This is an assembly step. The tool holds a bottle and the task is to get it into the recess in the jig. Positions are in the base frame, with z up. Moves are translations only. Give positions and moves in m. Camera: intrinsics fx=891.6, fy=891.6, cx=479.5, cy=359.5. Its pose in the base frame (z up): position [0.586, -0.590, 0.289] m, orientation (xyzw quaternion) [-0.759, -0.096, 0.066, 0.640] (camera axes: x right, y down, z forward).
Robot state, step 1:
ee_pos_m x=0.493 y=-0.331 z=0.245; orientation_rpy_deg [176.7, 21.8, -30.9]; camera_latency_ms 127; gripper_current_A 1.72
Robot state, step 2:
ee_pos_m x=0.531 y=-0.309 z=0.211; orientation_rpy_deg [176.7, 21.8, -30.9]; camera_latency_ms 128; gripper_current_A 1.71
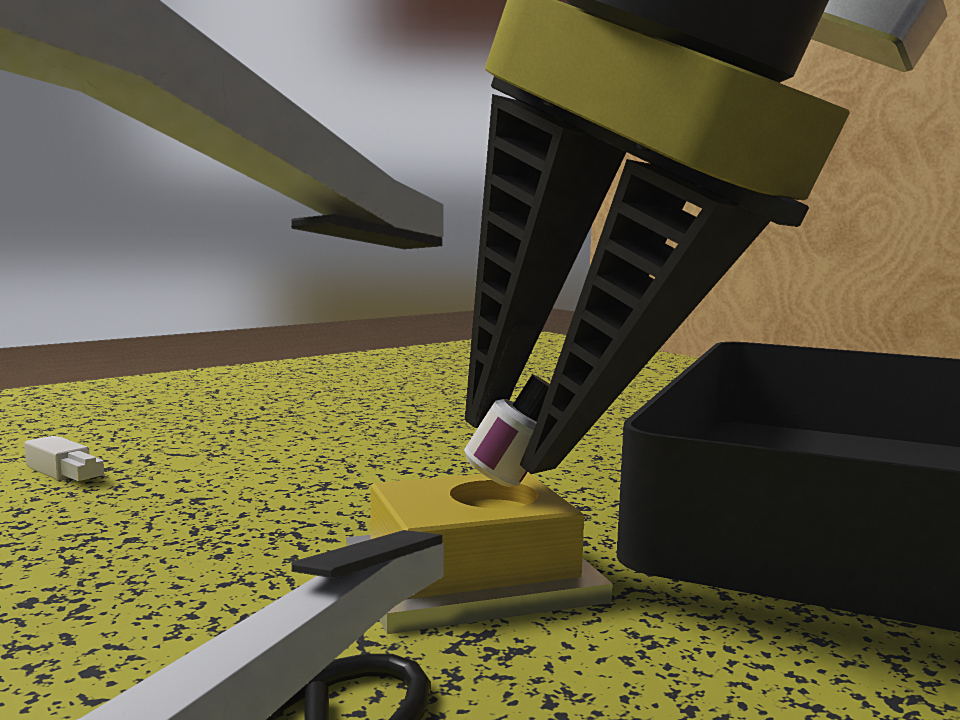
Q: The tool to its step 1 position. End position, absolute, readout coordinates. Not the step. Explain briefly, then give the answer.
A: Now at x=0.531 y=-0.309 z=0.211
Move by x=-0.038 y=-0.022 z=0.034
x: 0.531 - 0.038 = 0.493
y: -0.309 - 0.022 = -0.331
z: 0.211 + 0.034 = 0.245
=> x=0.493 y=-0.331 z=0.245
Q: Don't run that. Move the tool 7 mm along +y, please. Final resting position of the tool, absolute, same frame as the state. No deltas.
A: x=0.531 y=-0.302 z=0.211
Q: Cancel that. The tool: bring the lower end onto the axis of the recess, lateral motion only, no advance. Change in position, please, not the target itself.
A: x=0.002 y=-0.001 z=0.000
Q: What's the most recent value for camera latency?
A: 128 ms
